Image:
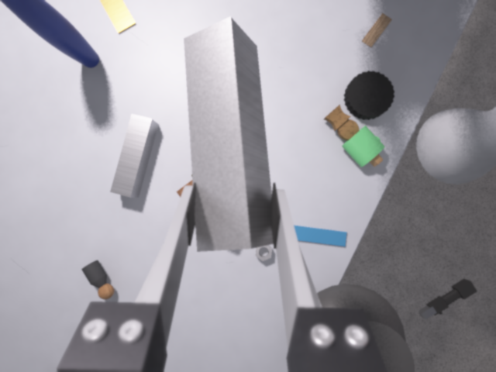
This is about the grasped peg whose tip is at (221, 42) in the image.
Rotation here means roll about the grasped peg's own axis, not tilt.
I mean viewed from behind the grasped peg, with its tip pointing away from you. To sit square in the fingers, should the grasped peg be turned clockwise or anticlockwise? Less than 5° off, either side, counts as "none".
Clockwise
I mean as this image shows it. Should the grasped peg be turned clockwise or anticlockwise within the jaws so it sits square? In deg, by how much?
30° clockwise
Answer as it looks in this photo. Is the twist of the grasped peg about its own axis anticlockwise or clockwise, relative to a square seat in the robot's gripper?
Anticlockwise
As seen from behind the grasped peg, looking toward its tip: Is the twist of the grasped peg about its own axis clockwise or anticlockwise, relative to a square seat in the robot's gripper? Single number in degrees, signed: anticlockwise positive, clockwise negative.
+30
